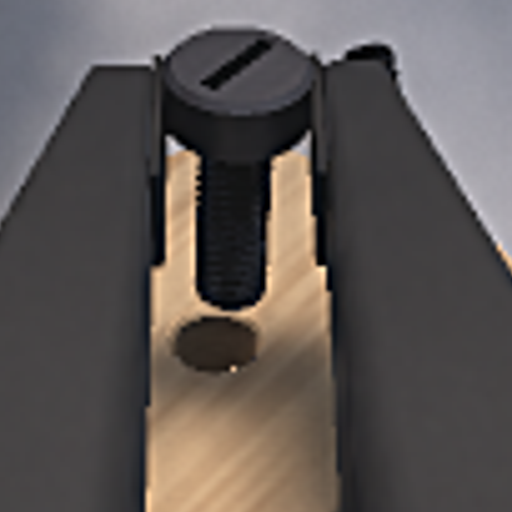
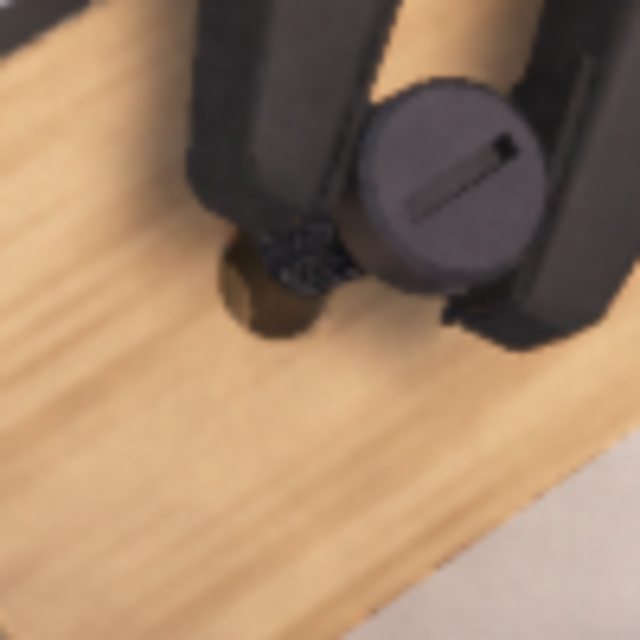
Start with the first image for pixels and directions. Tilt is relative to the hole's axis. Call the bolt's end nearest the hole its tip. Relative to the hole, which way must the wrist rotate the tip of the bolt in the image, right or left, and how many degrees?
Right, 2 degrees
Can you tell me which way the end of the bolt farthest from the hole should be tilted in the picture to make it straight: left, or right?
Left
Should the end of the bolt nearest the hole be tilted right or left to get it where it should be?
right
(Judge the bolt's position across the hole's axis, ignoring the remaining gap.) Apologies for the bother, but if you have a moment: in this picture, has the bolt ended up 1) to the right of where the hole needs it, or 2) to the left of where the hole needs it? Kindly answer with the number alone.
1
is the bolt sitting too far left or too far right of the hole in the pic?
too far right
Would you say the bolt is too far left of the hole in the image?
No
